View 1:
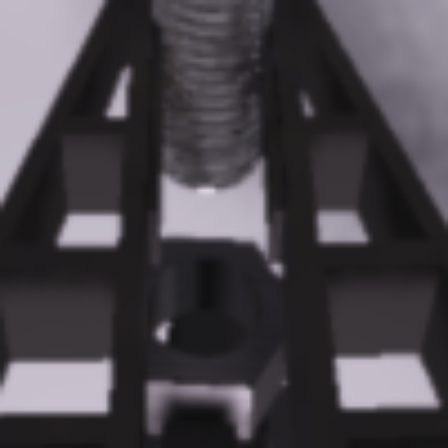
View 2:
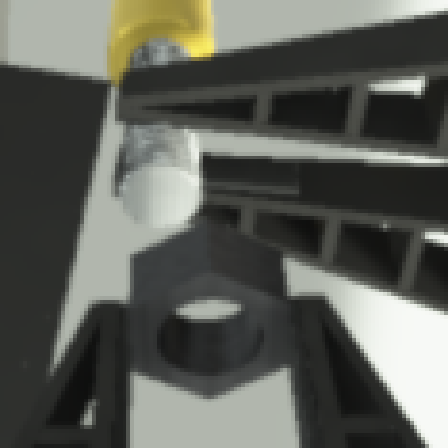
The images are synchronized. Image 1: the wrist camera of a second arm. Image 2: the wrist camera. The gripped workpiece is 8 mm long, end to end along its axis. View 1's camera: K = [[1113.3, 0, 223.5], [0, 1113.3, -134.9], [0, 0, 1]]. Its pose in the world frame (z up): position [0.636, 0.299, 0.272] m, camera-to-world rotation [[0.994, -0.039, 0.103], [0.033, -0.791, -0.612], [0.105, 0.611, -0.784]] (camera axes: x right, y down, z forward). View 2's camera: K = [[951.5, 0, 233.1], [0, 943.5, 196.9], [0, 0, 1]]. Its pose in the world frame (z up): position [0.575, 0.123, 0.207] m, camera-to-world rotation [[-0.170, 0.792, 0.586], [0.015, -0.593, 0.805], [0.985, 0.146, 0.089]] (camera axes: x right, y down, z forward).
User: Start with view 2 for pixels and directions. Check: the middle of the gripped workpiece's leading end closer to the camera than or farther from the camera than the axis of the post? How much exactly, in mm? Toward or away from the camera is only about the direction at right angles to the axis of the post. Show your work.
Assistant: View 2: leading end at (207, 283), post at (160, 198)
View 1: leading end at (205, 304), post at (207, 152)
Let g be the gap along the axis, d the offset away from view 2's camera, and s the offset to the right in view 2
s ≈ 5.1 mm
In view 2 it looks 9.3 mm out along the axis: 0.6 g + 0.8 d - 0.03 s = 9.3
In view 1 it looks 0.1 mm across the axis (right is positive): 1.0 d - 0.04 s = 0.1
Solving: g = 15.3 mm, d = 0.3 mm
Answer: farther, 0.3 mm
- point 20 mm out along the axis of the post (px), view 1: (204, 289)
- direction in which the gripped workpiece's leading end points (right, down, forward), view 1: [0.02, -0.83, -0.55]
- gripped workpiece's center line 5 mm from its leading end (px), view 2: (208, 315)
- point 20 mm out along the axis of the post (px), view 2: (159, 312)
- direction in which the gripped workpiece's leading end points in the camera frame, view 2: [-0.06, -0.60, 0.80]
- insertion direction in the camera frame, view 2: [-0.06, -0.60, 0.80]
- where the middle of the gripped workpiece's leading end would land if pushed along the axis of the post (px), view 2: (202, 199)
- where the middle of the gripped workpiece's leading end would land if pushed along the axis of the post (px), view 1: (207, 197)
